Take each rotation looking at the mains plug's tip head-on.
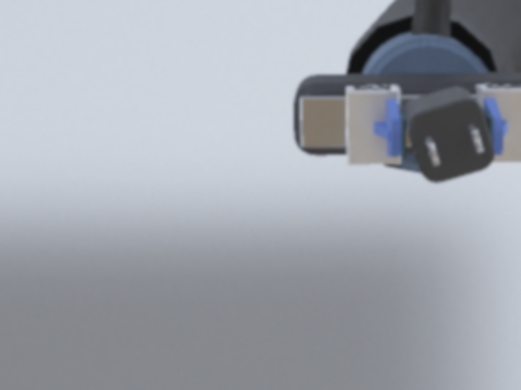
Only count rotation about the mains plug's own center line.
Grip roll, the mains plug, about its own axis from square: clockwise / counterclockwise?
counterclockwise
